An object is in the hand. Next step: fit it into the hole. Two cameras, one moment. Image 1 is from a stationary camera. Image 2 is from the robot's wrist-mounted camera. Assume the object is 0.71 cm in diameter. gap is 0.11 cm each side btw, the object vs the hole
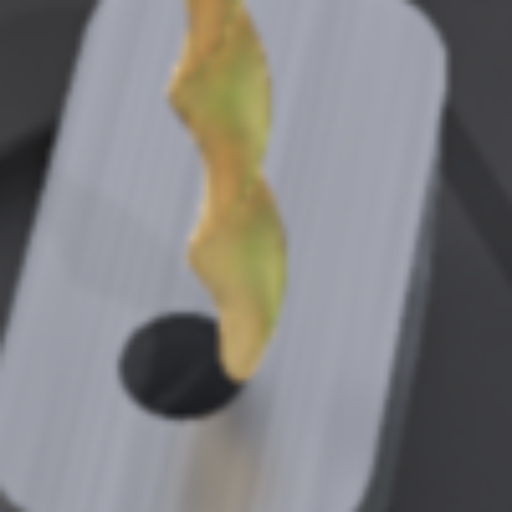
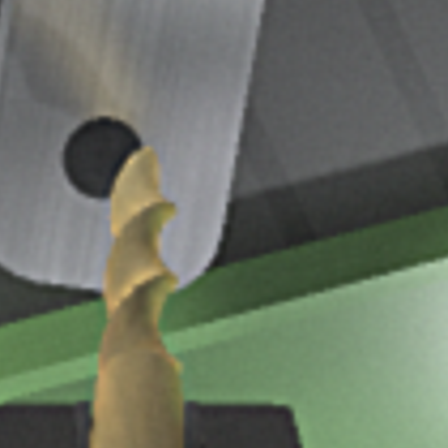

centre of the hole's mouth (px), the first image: [183, 366]
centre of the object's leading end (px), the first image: [244, 338]
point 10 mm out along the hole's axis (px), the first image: [186, 281]
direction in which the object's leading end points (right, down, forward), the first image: [0.01, 0.76, 0.65]
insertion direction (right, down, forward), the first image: [-0.08, 0.76, 0.65]
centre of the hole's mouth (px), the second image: [103, 158]
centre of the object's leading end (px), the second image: [144, 178]
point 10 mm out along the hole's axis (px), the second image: [109, 191]
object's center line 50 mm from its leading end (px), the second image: [138, 397]
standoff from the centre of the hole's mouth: 4.4 mm
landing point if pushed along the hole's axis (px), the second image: [141, 164]
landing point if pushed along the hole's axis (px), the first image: [243, 375]
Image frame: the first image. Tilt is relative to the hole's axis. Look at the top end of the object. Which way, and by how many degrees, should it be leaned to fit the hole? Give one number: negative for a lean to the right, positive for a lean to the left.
-5°
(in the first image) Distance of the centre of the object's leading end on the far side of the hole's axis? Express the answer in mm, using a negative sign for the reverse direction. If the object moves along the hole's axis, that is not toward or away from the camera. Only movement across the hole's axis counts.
-0.7
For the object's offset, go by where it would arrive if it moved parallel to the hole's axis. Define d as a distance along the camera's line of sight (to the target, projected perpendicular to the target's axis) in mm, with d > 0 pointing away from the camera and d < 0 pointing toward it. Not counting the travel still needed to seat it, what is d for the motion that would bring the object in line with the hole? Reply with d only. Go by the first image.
0.7
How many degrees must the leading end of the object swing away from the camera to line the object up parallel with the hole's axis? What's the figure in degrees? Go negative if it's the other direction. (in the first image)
0
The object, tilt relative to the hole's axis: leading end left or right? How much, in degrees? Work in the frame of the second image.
right, 5°
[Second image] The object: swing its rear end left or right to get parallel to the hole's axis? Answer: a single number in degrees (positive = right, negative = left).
5
